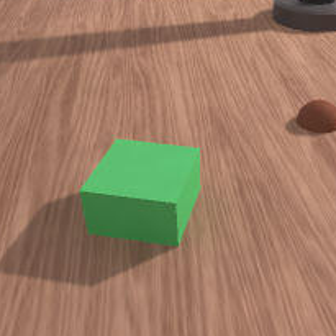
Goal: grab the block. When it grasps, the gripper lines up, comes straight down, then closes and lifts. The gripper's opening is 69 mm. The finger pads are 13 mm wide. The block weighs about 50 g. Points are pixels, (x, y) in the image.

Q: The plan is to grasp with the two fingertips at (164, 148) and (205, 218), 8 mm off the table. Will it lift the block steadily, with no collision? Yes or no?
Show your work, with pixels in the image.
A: Way in: clear.
The fingers overlap it by 18 mm from their tips.
They meet a corner or a slope.
That's too steep for friction to hold.
Answer: No
